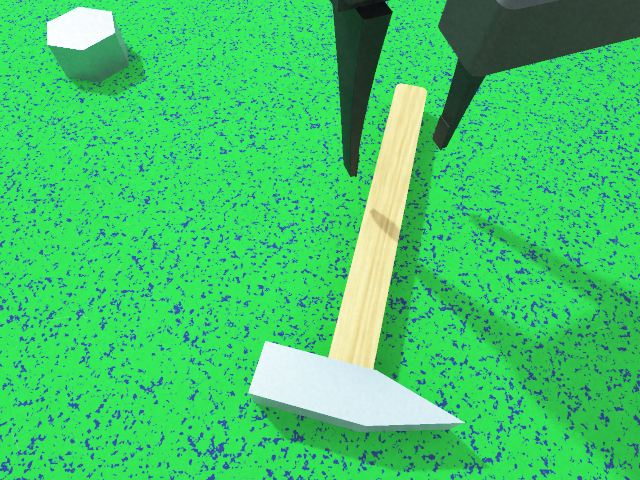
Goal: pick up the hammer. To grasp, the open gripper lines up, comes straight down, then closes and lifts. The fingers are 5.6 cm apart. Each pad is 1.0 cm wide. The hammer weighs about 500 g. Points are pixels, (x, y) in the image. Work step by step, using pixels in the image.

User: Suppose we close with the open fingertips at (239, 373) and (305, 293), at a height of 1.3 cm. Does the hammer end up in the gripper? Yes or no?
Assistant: Way in: clear.
The fingers overlap it by 1.3 cm from their tips.
They only catch its edge, so the first finger pushes it aside.
Answer: No
